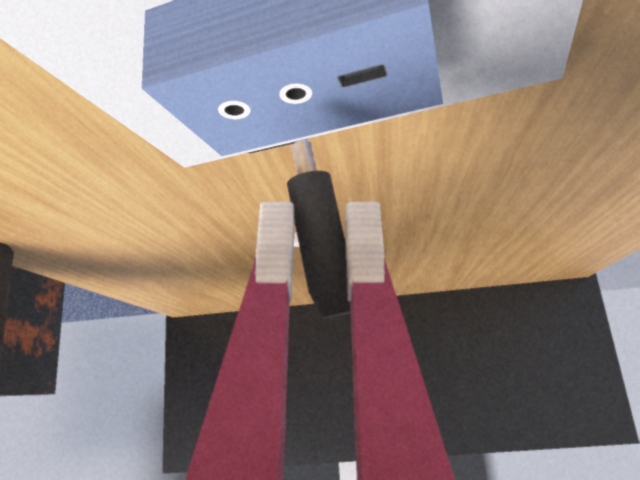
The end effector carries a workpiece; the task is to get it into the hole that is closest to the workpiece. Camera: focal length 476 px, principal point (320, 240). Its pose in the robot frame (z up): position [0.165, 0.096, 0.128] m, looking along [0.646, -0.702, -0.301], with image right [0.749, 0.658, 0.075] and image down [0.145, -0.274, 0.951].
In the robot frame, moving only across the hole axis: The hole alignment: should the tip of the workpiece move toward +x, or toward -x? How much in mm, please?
0.3 mm +x
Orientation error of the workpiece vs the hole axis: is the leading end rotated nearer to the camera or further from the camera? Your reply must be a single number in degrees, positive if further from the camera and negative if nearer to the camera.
-4
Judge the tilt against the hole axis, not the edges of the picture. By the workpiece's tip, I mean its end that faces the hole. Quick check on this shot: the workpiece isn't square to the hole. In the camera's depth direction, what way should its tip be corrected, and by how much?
Away from the camera, 4°
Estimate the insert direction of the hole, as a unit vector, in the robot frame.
[0.00, 0.00, -1.00]
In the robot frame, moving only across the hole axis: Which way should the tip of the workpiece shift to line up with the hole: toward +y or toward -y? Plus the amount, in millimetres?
1.1 mm -y
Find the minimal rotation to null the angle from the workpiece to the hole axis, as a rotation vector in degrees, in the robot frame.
[2, -8, 0]
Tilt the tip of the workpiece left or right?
Right
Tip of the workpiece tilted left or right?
Left
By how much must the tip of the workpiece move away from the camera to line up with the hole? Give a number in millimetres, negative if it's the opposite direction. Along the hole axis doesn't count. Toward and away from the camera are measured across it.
1.0
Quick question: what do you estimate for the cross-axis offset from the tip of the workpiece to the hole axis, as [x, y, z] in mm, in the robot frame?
[0.3, -1.1, 0.0]
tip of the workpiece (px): (300, 142)
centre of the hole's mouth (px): (295, 93)
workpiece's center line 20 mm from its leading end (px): (315, 211)
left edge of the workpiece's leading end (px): (294, 143)
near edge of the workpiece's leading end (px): (300, 139)
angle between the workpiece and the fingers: 23°
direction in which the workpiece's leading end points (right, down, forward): [-0.20, -0.95, 0.23]
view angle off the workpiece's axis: 65°
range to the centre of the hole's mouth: 14.2 cm
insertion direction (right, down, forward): [-0.07, -0.95, 0.30]
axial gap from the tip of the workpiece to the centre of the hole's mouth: 16.2 mm
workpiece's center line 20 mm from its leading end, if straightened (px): (305, 211)
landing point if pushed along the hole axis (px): (297, 91)
